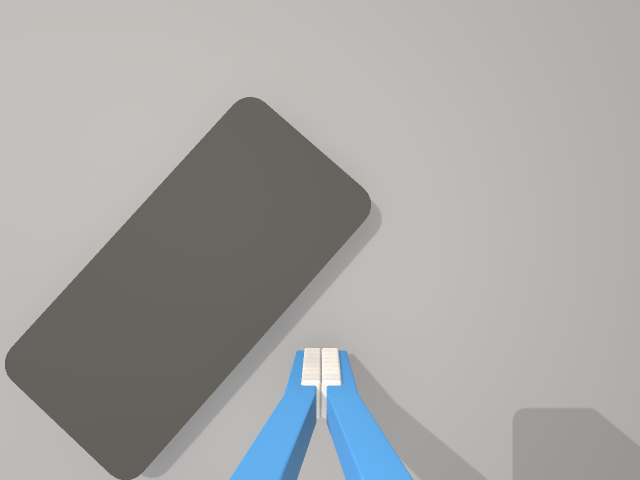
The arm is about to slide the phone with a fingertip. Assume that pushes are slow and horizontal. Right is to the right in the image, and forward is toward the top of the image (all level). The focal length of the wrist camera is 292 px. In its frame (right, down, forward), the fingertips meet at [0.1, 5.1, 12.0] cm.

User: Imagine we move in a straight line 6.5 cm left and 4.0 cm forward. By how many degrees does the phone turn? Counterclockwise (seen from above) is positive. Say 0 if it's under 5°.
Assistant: 0

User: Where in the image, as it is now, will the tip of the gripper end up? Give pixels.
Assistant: [166, 265]

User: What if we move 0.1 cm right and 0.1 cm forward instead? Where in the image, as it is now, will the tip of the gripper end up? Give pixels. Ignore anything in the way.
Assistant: [324, 360]

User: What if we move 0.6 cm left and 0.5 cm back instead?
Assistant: [306, 376]

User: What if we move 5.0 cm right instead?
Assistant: [443, 364]
